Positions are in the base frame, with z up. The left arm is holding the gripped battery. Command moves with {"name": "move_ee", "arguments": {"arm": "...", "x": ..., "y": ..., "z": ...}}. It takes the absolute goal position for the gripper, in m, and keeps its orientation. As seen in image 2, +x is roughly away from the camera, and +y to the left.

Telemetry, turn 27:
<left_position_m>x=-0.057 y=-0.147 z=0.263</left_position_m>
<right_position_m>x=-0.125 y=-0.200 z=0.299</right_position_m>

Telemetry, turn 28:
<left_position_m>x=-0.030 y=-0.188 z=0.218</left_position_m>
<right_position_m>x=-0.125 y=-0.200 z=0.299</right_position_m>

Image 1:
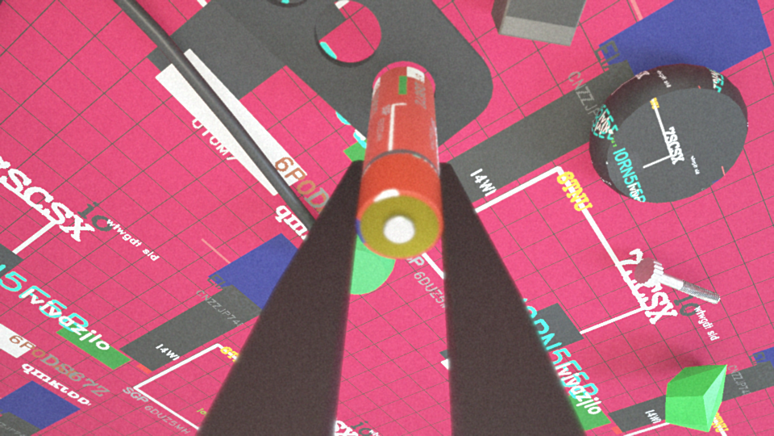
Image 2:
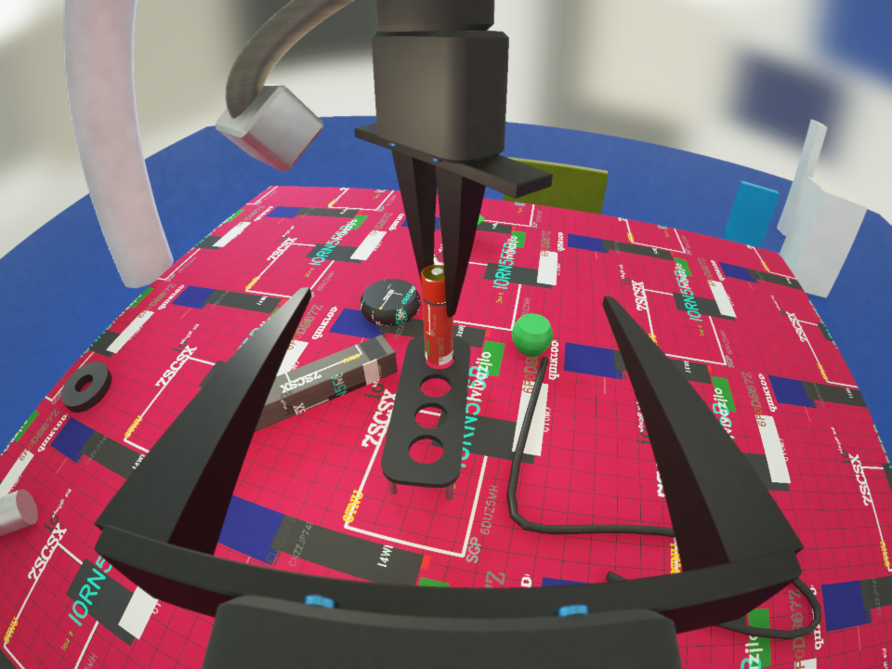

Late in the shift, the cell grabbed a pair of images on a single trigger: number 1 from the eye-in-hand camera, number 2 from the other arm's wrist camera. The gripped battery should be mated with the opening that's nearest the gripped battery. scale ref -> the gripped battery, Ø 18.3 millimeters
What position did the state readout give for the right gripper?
x=-0.125 y=-0.200 z=0.299
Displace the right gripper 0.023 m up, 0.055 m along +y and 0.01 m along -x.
{"name": "move_ee", "arguments": {"arm": "right", "x": -0.135, "y": -0.145, "z": 0.322}}
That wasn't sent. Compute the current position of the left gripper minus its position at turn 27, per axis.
x=0.027 y=-0.041 z=-0.045
